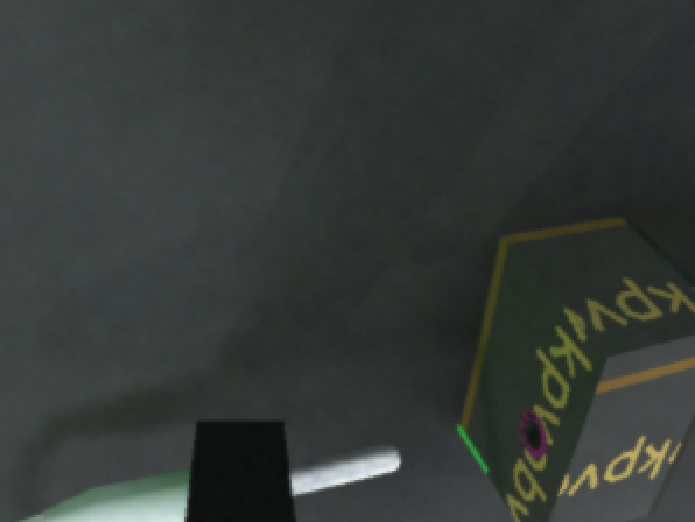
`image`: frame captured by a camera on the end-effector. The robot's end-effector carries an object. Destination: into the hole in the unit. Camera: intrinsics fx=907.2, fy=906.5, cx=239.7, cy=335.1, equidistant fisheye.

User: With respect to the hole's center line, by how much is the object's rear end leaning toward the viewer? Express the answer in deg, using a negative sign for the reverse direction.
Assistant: 0
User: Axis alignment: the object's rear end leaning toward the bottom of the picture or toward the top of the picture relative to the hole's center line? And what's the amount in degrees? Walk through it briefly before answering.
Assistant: Leading end at x=395, y=455
30 mm back along its center line: x=186, y=504
If it were straight, that would be at x=186, y=504
The difference has a component of 0.0 px toward the top of the picture
At about 7.56 px/mm, that's 0.0 / 7.56 = 0.0 mm
Its rear end leans asin(0.0 / 30) = 0° that way
Answer: 0°
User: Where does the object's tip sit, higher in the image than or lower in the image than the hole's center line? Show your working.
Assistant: Leading end at x=395, y=455, hole at x=533, y=434
Gap along the axis ≈ 21.3 mm
Pushed straight in, it lands at x=525, y=422
Its miss has a component of 14.3 px toward the top of the picture
Scale that way ≈ 6.77 px/mm
Offset = 14.3 / 6.77 = 2.1 mm
Answer: higher
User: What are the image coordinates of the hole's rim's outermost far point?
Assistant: x=526, y=436
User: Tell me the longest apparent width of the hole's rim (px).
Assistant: 31 px
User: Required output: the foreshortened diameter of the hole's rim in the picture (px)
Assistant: 15 px
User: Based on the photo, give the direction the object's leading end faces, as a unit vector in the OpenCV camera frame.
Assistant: [0.96, -0.18, 0.22]
